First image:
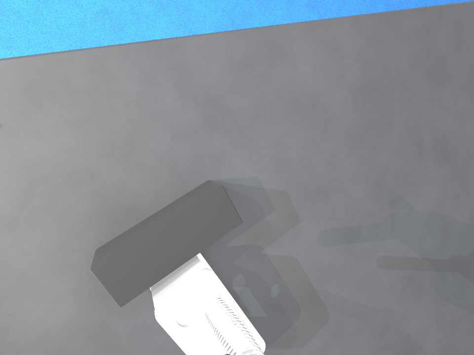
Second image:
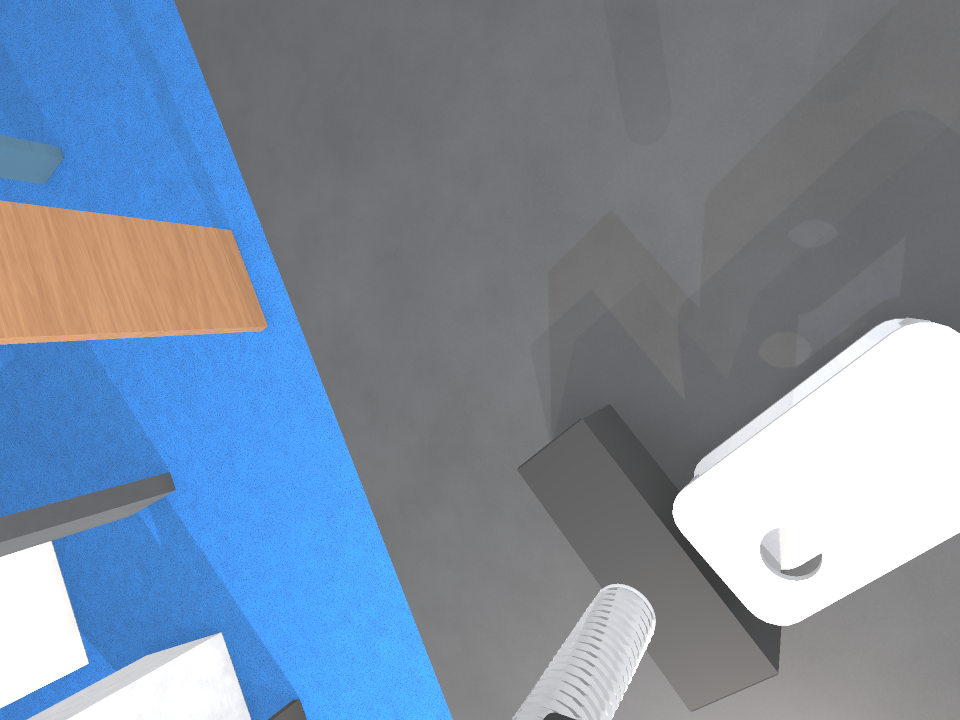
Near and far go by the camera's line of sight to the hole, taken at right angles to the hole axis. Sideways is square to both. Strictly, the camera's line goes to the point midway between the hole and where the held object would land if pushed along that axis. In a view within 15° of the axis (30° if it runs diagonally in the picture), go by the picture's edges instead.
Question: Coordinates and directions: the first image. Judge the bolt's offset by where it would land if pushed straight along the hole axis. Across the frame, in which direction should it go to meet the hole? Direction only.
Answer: left
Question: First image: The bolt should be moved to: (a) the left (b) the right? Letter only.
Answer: a
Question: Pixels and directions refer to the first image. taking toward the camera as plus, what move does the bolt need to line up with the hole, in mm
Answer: -30.7 mm
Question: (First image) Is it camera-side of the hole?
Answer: Yes.
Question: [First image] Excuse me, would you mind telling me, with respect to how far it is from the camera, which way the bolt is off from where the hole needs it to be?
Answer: Too near the camera
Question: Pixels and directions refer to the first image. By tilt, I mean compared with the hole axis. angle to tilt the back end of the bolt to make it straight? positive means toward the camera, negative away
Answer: -5°
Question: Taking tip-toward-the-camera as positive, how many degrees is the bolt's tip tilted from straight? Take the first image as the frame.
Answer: -5 degrees
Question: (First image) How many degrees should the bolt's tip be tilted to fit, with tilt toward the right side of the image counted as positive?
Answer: -3°
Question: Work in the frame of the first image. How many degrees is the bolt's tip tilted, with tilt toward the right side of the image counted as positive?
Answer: 3°
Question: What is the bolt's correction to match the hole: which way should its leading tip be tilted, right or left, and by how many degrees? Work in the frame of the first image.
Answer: Left, 3 degrees
